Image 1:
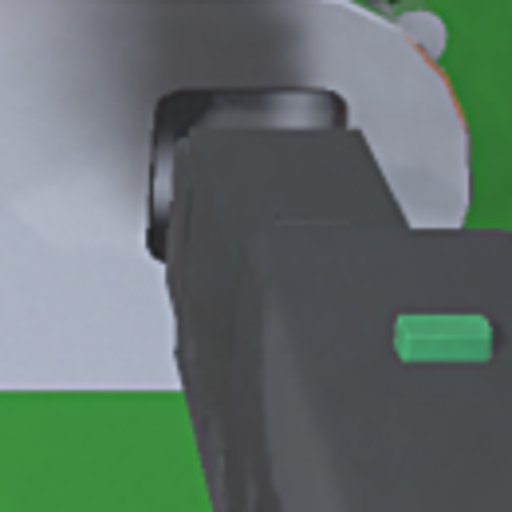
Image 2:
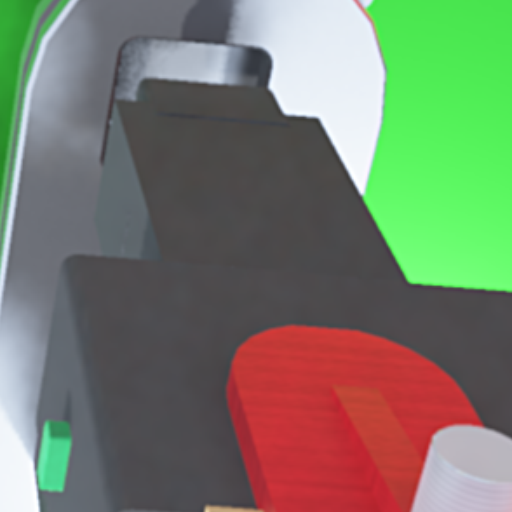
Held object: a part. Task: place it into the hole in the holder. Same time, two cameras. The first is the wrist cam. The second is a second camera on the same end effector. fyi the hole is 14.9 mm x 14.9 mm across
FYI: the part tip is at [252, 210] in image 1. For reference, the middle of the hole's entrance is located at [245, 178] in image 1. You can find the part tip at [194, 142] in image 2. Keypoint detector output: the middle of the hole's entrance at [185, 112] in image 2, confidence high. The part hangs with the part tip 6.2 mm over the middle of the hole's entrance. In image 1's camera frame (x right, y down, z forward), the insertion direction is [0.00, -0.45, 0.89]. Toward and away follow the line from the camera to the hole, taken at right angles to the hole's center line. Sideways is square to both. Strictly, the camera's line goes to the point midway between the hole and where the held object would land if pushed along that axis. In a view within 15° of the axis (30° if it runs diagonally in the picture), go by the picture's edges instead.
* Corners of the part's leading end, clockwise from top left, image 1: [177, 137], [340, 137], [325, 282], [167, 282]
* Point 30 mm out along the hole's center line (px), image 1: [310, 356]
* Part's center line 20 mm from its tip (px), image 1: [296, 332]
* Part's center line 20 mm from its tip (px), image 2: [231, 238]
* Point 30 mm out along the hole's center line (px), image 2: [238, 255]
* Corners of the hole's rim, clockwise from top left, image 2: [125, 38], [272, 51], [244, 183], [102, 171]
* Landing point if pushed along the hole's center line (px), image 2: [185, 116]
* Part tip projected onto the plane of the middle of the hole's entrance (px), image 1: [241, 178]
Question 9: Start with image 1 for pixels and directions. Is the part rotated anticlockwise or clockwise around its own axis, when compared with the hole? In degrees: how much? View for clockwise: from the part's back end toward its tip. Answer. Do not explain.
0°
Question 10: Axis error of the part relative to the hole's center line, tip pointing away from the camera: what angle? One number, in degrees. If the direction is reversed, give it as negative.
0
